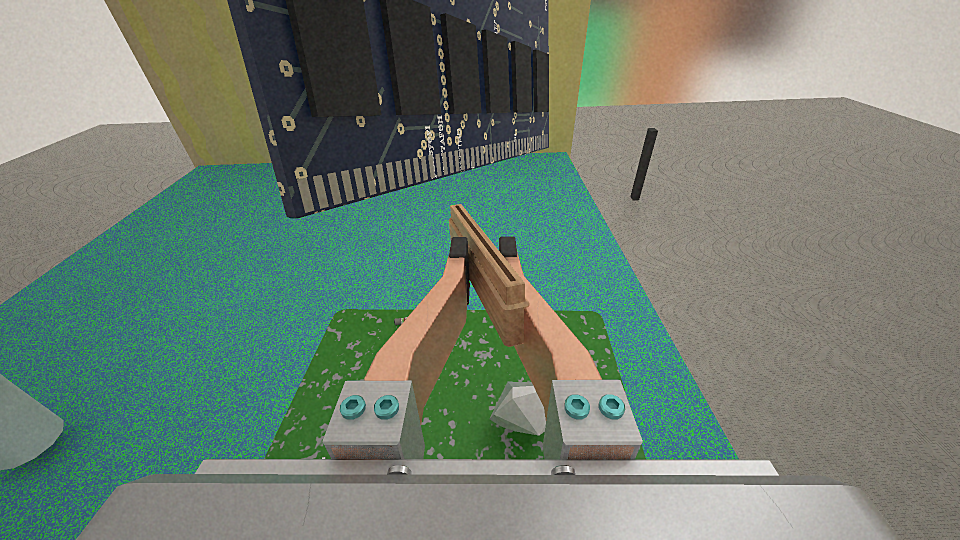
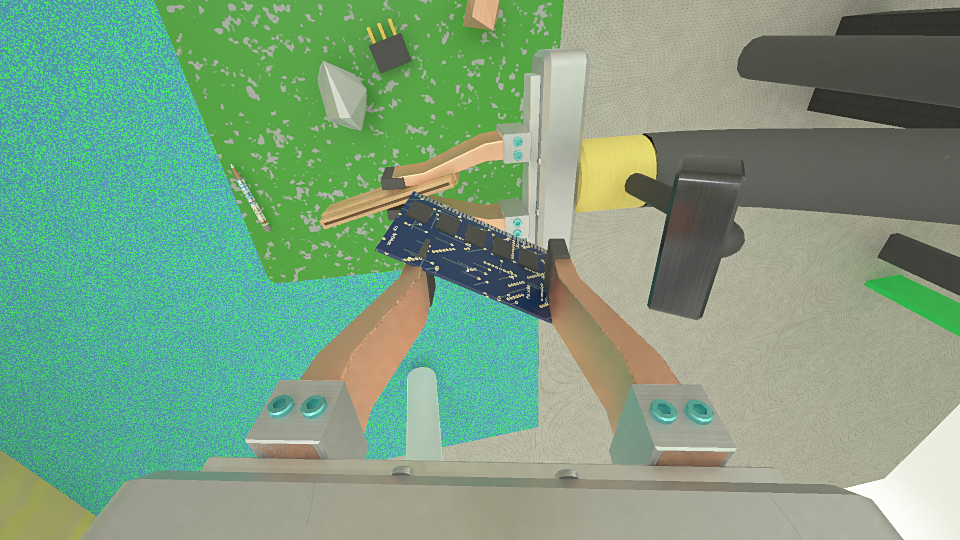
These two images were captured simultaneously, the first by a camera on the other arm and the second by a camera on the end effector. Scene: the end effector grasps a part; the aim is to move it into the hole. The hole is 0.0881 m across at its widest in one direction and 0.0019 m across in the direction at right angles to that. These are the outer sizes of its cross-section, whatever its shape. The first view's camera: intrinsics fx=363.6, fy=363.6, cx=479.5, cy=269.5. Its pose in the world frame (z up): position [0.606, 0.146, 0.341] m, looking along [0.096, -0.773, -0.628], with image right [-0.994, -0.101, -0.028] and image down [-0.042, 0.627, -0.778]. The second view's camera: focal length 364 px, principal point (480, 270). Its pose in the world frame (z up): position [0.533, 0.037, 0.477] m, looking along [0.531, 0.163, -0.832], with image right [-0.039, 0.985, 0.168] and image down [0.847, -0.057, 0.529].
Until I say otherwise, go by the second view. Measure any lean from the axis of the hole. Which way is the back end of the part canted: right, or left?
It's canted left.
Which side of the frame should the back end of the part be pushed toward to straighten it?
Right
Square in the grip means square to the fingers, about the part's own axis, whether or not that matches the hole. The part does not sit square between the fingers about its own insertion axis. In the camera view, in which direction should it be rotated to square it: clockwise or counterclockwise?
Counterclockwise
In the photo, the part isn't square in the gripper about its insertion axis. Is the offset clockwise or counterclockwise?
Clockwise
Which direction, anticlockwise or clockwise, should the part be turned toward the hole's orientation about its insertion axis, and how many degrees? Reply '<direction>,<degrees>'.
anticlockwise,42.5
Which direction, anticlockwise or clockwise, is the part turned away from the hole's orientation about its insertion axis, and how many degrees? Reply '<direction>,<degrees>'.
clockwise,42.5
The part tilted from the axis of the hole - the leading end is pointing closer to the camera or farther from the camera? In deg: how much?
Closer, 2.8°
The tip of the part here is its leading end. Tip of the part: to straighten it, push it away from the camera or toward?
Away
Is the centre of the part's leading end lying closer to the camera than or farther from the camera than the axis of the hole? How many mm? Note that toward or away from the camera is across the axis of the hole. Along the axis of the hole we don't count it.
Closer, 29.8 mm
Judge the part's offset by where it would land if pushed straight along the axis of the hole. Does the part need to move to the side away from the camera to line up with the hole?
Yes
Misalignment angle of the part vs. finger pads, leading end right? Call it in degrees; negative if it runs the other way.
5.6
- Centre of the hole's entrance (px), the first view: (477, 234)
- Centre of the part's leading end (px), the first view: (479, 166)
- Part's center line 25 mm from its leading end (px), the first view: (469, 23)
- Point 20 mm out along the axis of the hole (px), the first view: (474, 187)
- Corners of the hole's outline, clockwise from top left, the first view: (455, 206), (458, 206), (514, 278), (508, 279)
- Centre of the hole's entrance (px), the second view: (384, 205)
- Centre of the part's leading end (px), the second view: (493, 227)
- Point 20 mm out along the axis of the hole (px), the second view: (375, 219)
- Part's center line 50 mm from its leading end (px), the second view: (480, 287)
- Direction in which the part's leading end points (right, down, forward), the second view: [0.13, -0.59, 0.80]
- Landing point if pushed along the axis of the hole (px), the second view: (493, 194)
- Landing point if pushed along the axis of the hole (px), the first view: (489, 331)
